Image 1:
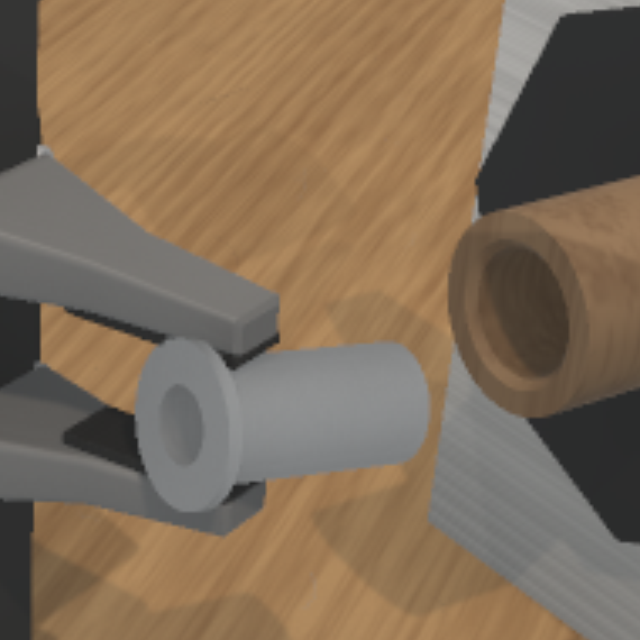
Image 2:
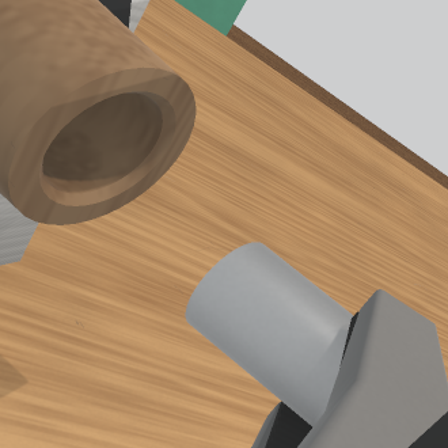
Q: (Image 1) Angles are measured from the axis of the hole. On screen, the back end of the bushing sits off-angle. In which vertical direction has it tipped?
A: Up
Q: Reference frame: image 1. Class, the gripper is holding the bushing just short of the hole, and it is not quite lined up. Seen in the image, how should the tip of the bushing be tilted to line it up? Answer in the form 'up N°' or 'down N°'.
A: up 8.1°
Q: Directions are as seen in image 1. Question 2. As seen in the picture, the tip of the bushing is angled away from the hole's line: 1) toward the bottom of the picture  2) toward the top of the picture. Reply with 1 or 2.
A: 1
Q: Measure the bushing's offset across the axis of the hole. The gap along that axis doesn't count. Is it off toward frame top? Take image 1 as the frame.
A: No
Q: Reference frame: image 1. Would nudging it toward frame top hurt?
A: No
